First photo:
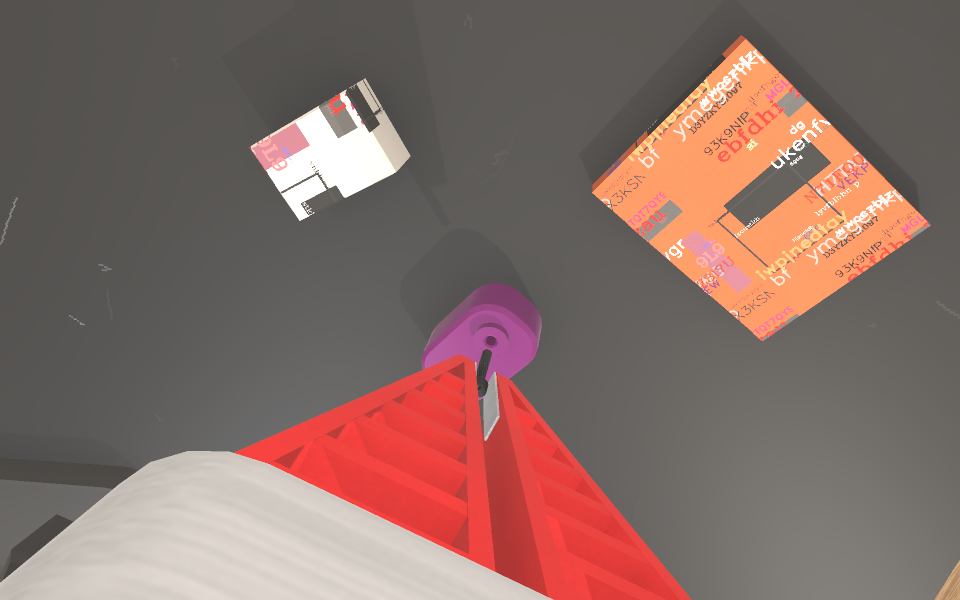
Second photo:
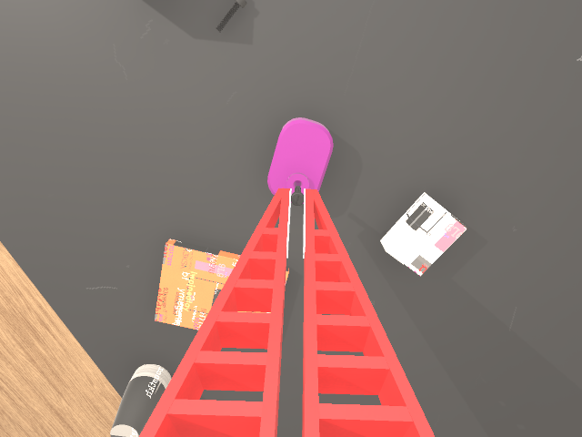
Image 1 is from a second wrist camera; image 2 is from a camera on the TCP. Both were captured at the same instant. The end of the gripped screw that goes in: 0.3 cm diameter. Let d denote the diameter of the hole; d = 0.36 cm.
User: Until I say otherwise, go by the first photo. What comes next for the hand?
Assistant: It's lined up and straight, so guide it straight in.
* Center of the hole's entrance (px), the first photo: (490,341)
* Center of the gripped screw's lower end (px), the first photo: (487,352)
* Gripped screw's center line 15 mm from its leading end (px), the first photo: (478,384)
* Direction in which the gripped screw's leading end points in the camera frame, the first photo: [0.18, -0.51, 0.84]
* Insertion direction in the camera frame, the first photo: [0.18, -0.51, 0.84]
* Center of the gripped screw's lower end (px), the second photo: (297,188)
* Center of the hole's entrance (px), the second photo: (297,184)
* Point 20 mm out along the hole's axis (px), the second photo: (297,196)
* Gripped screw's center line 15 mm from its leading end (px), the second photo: (297,197)
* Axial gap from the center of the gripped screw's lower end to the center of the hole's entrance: 6.2 mm
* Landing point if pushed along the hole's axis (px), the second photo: (297,185)
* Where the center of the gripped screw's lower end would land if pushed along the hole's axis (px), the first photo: (490,341)
